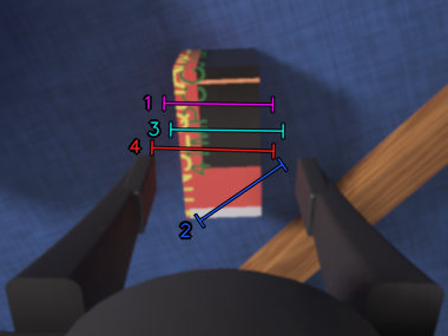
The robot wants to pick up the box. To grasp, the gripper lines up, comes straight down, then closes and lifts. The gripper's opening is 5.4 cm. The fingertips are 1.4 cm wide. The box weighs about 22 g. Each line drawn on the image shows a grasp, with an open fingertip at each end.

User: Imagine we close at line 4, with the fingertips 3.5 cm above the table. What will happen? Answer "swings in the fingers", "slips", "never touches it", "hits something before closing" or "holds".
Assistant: never touches it
